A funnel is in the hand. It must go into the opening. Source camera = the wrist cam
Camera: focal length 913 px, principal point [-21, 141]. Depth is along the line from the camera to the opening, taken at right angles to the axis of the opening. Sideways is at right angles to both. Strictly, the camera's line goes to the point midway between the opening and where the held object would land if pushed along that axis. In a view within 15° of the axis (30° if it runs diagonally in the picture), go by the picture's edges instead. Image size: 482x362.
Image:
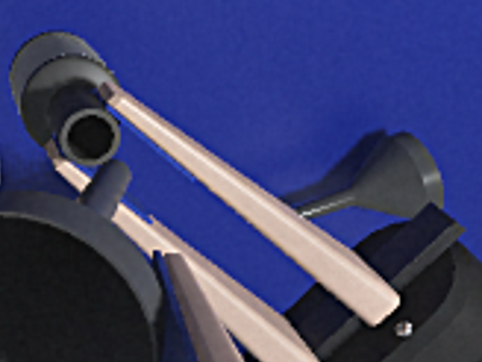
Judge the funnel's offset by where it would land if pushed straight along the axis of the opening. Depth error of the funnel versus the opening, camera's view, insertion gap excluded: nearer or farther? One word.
farther
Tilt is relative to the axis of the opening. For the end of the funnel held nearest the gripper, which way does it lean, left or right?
left
